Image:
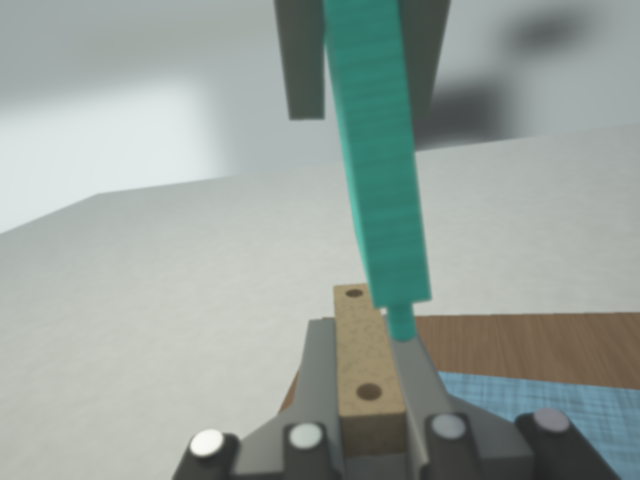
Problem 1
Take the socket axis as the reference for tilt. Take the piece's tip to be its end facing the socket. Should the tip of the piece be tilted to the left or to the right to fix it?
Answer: The tip should be tilted to the left.
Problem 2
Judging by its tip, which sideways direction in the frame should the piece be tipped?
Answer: Left
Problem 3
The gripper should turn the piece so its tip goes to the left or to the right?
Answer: So the tip goes to the left.
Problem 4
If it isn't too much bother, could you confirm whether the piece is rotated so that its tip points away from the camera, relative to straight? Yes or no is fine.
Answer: No
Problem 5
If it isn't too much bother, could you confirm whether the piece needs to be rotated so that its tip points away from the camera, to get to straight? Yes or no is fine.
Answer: Yes
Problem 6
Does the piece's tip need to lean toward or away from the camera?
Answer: It needs to lean away from the camera.
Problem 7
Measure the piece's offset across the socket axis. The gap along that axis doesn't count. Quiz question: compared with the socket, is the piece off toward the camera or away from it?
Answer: Toward it
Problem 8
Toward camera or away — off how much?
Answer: 1 mm toward the camera.
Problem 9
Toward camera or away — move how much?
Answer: 1 mm away from the camera.
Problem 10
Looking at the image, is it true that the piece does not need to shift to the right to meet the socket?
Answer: Yes
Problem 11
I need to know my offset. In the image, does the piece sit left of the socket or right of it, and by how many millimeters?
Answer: Right of it, 6 mm
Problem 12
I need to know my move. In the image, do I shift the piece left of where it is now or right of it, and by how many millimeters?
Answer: Left of it, 6 mm
